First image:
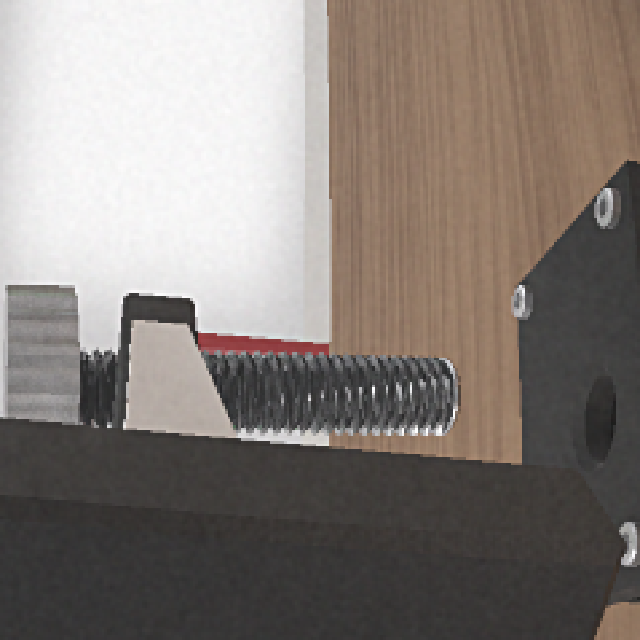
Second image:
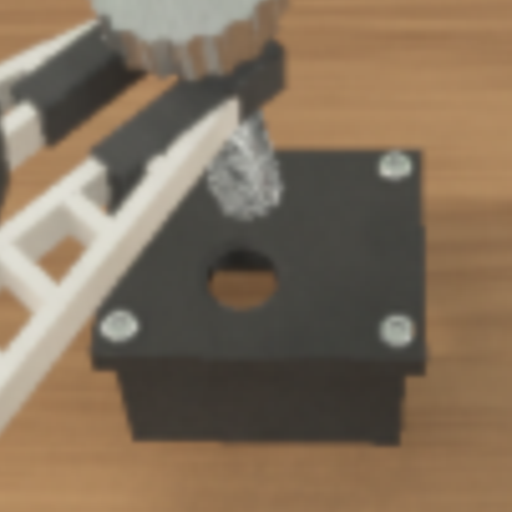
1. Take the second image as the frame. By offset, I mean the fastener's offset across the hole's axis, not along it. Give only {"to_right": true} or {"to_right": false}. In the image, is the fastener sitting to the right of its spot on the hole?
{"to_right": true}

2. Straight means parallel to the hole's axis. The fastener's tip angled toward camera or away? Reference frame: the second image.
away

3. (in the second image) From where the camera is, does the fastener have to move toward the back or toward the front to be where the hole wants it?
front

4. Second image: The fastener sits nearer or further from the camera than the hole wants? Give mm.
Further, 2.0 mm.

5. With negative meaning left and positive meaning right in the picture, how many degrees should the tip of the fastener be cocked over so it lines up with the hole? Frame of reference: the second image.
-6°

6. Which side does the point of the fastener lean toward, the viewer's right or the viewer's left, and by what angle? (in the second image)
The viewer's right, 6°

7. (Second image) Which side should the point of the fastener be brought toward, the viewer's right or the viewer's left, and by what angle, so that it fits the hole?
The viewer's left, 6°
